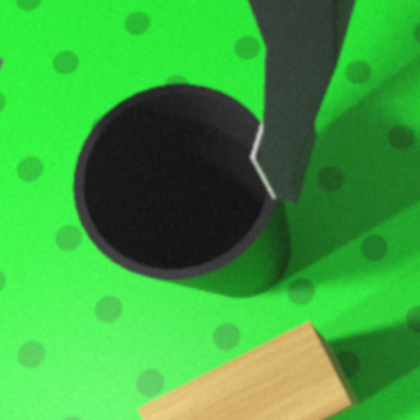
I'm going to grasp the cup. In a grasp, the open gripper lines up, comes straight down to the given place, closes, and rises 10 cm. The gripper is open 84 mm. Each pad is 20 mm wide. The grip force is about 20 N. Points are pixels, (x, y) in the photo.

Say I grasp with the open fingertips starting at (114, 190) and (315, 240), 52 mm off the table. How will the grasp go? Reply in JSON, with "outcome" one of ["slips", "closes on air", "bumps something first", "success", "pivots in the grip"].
{"outcome": "success"}
